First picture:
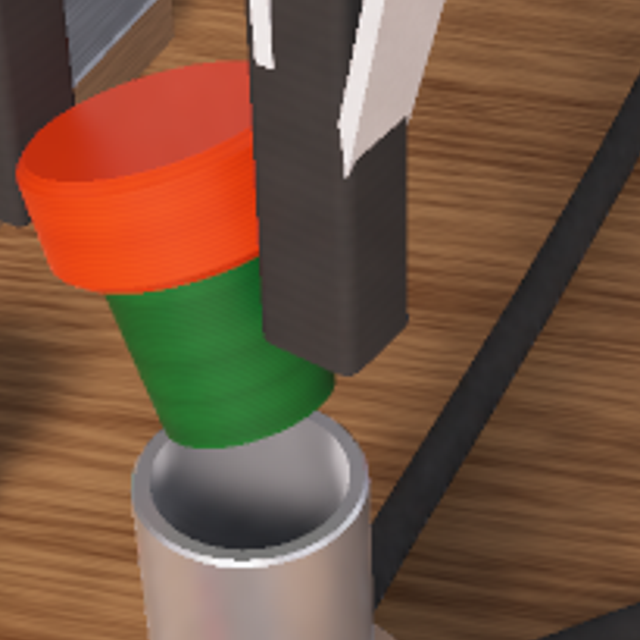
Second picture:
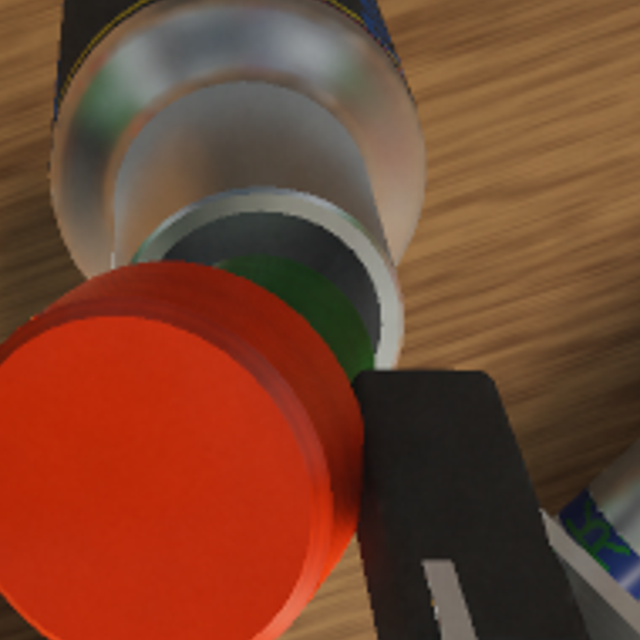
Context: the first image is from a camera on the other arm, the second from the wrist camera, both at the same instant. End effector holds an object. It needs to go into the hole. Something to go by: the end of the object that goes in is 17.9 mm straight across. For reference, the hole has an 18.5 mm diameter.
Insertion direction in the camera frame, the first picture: [-0.02, 0.70, 0.71]

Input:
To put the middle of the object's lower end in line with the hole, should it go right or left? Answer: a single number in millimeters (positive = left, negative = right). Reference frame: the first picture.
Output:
0.5
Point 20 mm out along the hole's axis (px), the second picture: x=274, y=437
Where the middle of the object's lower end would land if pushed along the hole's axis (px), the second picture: x=259, y=316
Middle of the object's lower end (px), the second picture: x=266, y=363

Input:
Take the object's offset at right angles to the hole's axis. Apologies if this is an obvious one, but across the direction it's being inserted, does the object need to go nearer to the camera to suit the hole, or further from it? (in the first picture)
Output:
nearer

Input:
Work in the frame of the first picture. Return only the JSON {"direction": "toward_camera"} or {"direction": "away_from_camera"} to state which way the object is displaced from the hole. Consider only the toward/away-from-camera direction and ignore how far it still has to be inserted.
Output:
{"direction": "away_from_camera"}
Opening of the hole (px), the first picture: x=249, y=476
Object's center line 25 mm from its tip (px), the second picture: x=148, y=480
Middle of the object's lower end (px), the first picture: x=249, y=400
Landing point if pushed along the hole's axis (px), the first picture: x=255, y=471

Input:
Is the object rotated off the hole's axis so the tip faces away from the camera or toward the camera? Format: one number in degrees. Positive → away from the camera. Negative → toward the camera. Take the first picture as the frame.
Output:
-17
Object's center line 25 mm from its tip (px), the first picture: x=163, y=149
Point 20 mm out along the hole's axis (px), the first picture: x=236, y=313
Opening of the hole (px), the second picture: x=259, y=326
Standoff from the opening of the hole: 9.0 mm

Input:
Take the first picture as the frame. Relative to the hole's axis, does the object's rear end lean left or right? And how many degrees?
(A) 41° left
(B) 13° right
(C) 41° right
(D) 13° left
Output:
D

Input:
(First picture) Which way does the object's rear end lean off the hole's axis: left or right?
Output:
Left
